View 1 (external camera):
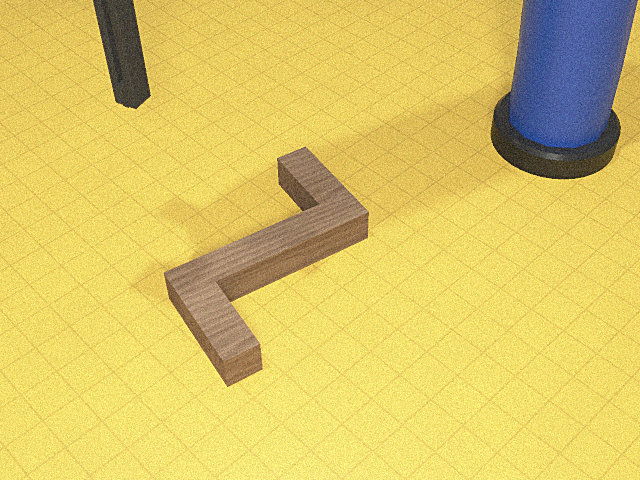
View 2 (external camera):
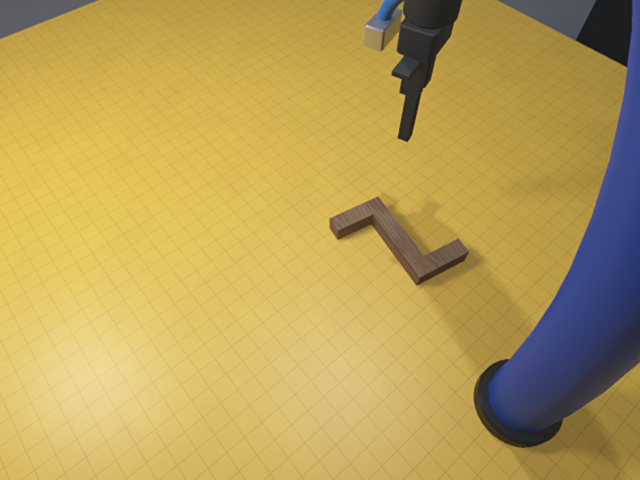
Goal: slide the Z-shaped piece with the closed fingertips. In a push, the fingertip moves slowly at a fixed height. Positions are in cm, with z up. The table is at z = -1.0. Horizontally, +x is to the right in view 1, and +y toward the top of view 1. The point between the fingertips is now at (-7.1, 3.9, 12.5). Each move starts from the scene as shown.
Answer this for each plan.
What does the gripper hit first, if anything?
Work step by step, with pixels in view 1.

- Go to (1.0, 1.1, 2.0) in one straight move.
Path of the gripper's tip: (133, 100) to (295, 274)
Height above the table: 13.5 cm to 3.0 cm
Nothing is in the way.
Answer: Nothing

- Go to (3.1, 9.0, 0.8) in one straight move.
Path of the gripper's tip: (133, 100) to (330, 197)
Height above the table: 13.5 cm to 1.8 cm
After 15.4 cm, a finger hits the Z-shaped piece at (314, 198).
Answer: The Z-shaped piece

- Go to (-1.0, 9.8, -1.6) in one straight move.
Path of the gripper's tip: (133, 100) to (271, 214)
Height above the table: 13.5 cm to -0.6 cm
After 15.9 cm, a finger hits the table at (260, 216).
Answer: The table
